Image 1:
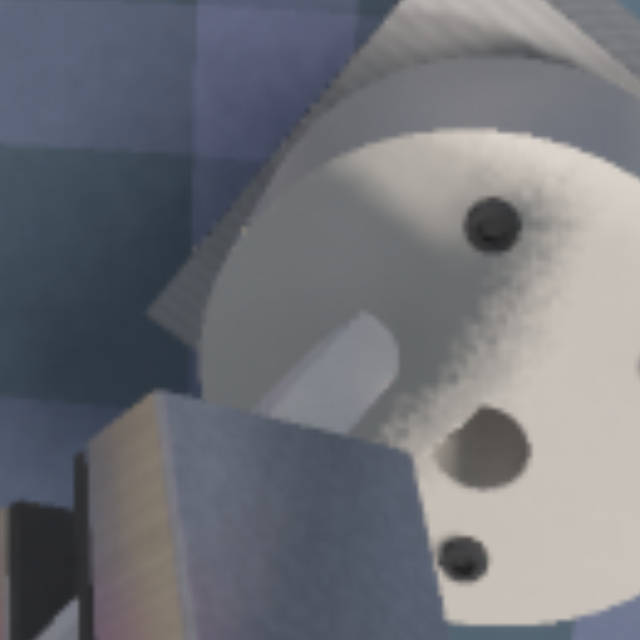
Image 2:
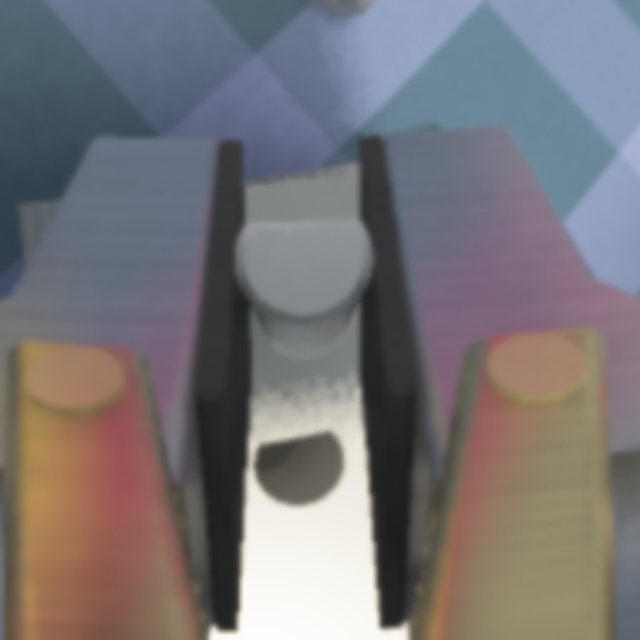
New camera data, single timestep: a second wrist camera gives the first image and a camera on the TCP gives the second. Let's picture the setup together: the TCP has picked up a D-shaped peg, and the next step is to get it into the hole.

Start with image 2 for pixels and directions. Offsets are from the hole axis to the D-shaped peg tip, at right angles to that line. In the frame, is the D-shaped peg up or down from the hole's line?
It's up from the line in the frame.
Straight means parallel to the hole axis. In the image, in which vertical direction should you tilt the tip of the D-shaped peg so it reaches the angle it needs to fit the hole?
Up
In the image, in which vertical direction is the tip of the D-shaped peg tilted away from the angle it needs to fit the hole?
Down
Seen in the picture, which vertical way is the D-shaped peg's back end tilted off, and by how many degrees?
Up, 9°
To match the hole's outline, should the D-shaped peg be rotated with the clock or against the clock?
against
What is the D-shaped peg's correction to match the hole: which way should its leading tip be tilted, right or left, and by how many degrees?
Left, 14 degrees
